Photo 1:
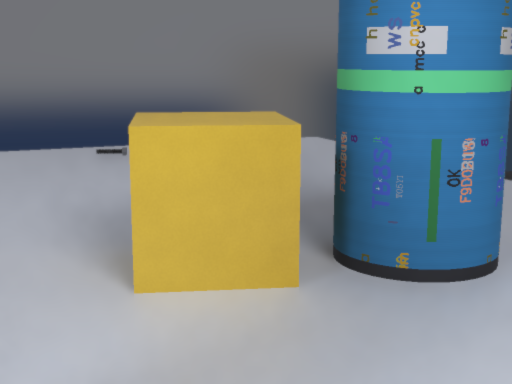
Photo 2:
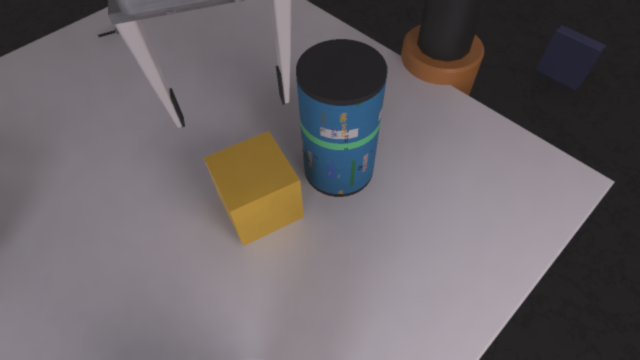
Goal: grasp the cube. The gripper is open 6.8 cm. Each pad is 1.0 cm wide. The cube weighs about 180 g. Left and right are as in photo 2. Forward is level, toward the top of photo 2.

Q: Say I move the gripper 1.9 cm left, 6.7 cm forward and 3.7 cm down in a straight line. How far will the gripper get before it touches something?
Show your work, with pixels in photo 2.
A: Path of the gripper's tip: [233, 111] to [228, 84]
Height above the table: 11.3 cm to 7.7 cm
Nothing is in the way.
Answer: All the way
